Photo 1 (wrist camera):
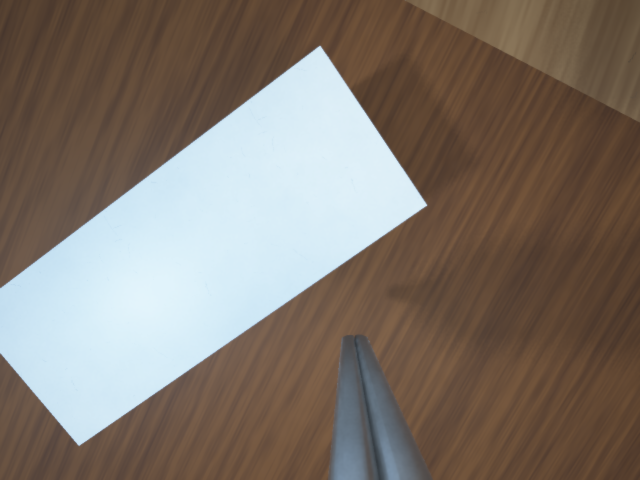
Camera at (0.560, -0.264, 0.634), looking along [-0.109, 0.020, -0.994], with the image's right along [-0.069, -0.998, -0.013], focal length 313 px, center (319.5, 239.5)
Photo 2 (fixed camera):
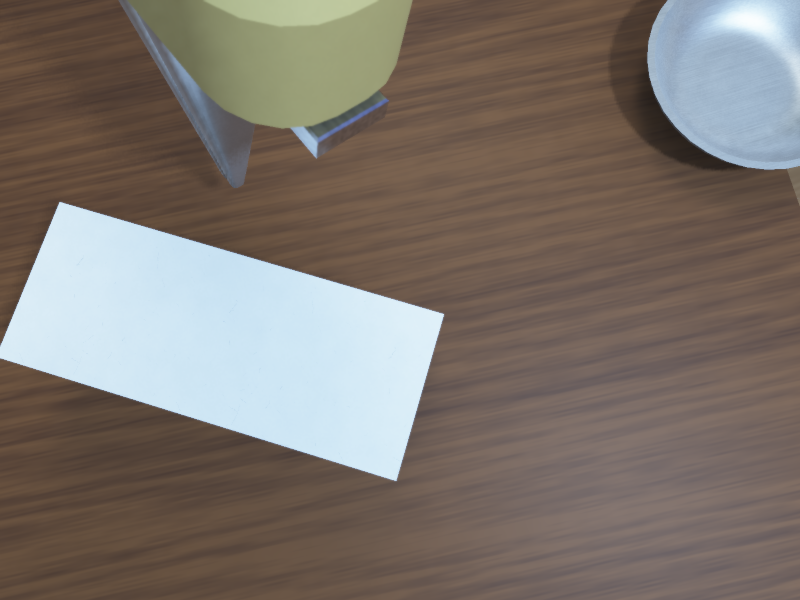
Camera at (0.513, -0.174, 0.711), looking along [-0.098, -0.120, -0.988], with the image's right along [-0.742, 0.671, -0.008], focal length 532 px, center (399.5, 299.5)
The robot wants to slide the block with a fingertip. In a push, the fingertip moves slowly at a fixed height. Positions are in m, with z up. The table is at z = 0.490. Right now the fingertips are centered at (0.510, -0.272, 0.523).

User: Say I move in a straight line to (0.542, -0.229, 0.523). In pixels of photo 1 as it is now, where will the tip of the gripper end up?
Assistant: (230, 260)

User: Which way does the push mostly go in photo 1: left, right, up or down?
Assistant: left

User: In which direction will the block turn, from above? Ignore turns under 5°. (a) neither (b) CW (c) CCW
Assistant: a
